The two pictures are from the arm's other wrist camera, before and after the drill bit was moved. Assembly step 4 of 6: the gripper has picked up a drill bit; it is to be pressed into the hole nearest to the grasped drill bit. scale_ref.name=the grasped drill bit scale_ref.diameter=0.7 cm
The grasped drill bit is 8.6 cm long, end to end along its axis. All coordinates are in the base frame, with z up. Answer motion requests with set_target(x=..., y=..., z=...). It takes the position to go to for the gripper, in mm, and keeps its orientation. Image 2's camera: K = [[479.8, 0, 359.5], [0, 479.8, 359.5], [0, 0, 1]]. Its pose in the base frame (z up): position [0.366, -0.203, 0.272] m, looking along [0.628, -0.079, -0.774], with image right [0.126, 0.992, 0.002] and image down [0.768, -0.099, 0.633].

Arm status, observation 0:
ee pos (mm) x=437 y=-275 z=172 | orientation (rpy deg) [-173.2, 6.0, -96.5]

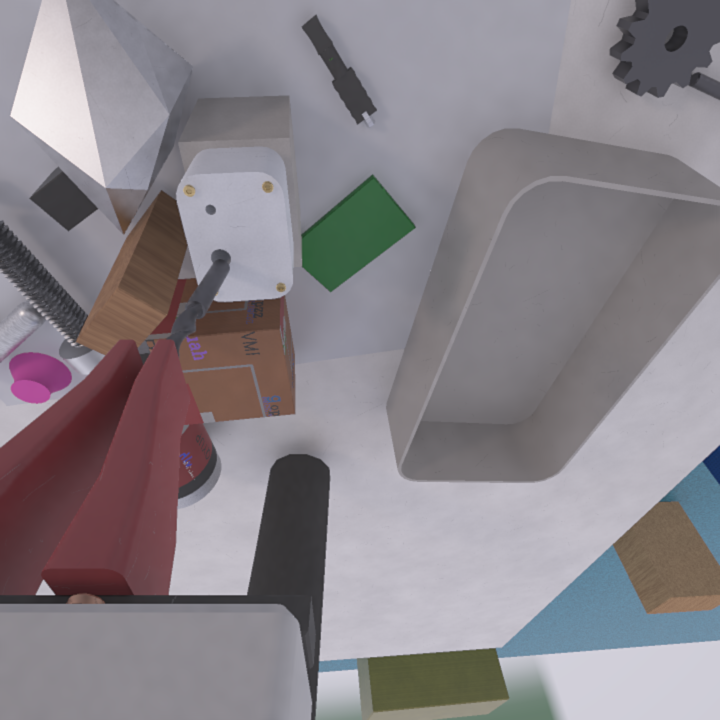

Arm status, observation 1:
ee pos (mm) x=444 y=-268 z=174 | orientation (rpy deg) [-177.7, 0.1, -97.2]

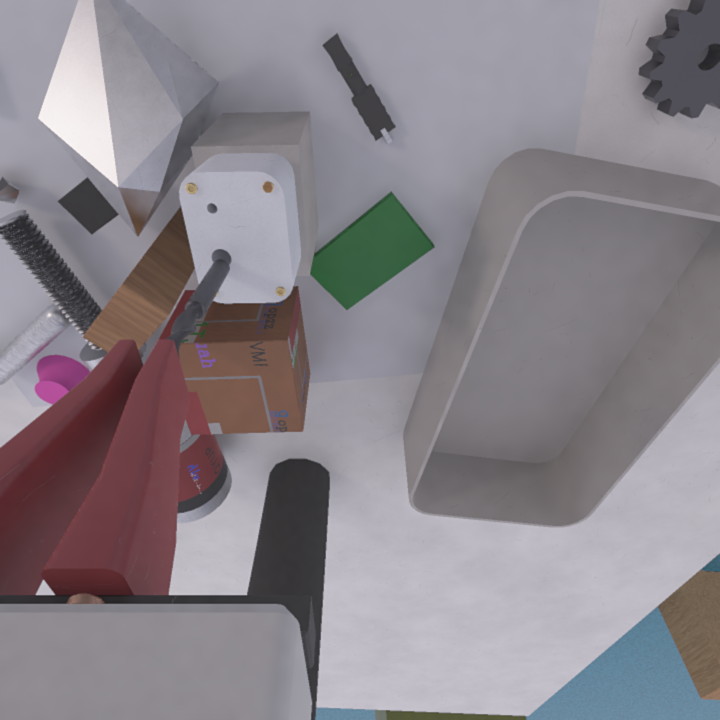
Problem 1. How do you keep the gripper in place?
set_target(x=444, y=-268, z=174)

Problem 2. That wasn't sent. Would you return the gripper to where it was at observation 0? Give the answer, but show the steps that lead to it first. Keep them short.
Now at x=444 y=-268 z=174
Move by x=-7 y=-7 z=-2
x: 444 - 7 = 437
y: -268 - 7 = -275
z: 174 - 2 = 172
Answer: set_target(x=437, y=-275, z=172)
